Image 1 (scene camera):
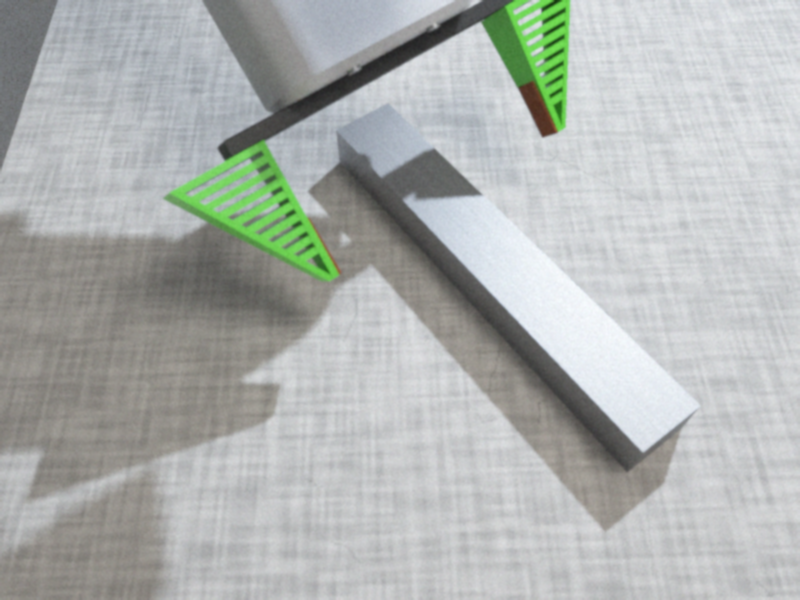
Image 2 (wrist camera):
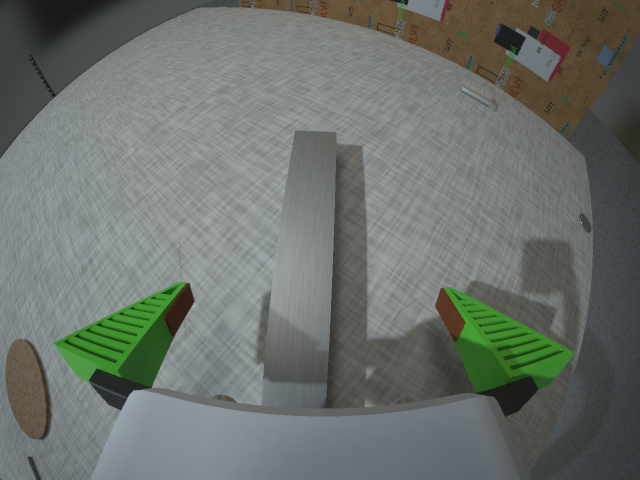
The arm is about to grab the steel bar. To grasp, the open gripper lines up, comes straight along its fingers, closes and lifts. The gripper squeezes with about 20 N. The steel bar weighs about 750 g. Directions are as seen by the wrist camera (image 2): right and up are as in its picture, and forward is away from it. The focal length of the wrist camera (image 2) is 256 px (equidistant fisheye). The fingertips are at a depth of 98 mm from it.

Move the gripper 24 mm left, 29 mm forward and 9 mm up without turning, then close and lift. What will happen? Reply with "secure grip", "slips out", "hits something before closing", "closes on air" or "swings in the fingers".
secure grip
